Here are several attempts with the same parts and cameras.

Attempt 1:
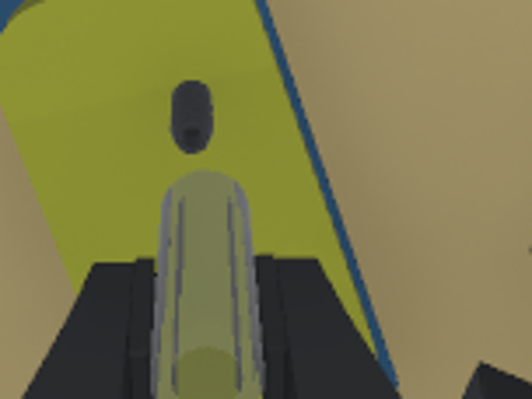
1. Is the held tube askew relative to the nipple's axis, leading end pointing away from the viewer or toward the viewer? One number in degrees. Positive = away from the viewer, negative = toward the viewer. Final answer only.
0
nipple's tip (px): (191, 137)
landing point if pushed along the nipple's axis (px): (203, 138)
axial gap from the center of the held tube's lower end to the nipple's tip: 26.7 mm

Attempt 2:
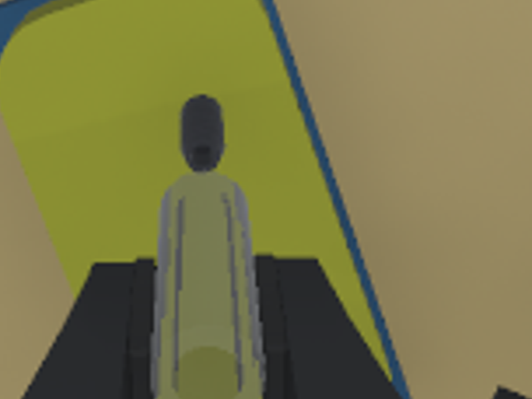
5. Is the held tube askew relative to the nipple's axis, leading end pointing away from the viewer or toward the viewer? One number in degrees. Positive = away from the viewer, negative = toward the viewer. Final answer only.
0
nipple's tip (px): (202, 156)
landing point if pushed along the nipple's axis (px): (202, 156)
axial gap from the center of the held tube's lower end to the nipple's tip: 19.7 mm

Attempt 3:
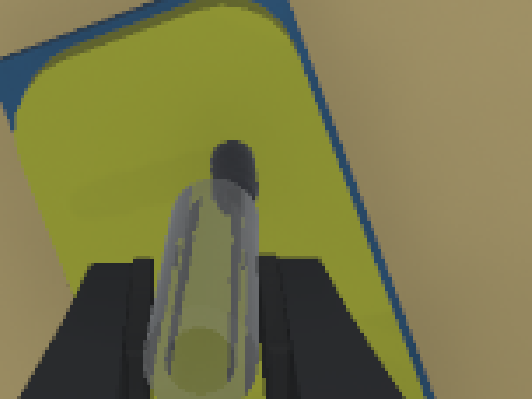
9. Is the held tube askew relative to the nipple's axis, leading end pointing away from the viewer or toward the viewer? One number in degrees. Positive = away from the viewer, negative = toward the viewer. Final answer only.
-1
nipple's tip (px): (236, 199)
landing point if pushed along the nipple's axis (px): (214, 201)
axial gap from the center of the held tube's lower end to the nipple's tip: 7.5 mm

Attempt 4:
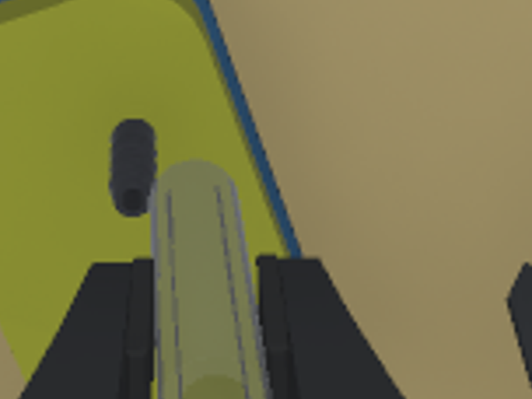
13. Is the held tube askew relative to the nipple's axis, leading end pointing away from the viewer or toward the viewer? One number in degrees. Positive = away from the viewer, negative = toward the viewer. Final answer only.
0
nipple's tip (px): (133, 200)
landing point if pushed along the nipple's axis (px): (192, 181)
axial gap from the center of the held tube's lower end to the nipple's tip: 4.5 mm
